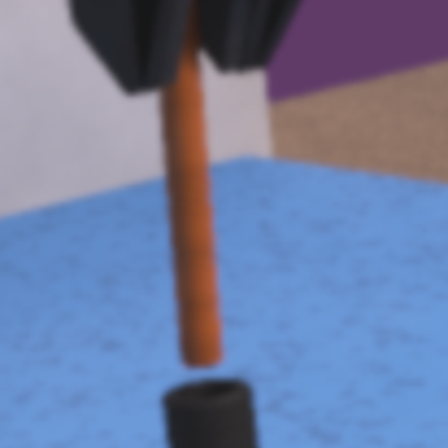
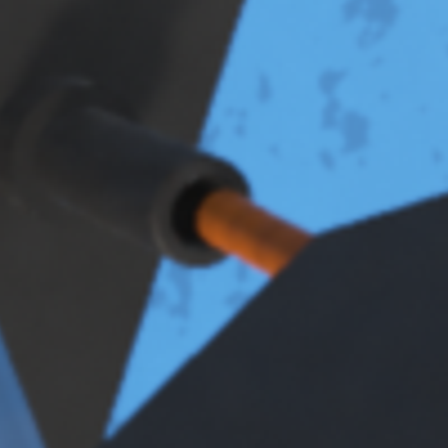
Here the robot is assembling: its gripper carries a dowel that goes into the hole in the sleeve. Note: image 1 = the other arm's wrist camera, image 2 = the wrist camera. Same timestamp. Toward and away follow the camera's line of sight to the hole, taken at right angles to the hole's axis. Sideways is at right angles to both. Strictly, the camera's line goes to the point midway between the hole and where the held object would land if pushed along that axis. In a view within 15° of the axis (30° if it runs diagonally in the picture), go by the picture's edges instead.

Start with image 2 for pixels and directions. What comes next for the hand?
It's lined up and straight, so push it straight in.
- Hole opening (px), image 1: (206, 389)
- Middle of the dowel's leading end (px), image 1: (202, 364)
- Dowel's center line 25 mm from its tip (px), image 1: (180, 94)
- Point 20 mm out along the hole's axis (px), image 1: (181, 177)
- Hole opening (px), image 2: (205, 213)
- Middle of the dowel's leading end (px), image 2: (221, 216)
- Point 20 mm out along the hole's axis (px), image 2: (323, 266)
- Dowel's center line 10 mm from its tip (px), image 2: (278, 247)
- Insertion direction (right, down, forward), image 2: [-0.48, 0.02, 0.88]
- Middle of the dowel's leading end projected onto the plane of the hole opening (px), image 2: (209, 211)
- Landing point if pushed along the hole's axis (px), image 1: (205, 388)

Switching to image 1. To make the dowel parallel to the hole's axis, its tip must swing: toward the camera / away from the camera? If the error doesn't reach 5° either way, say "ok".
ok
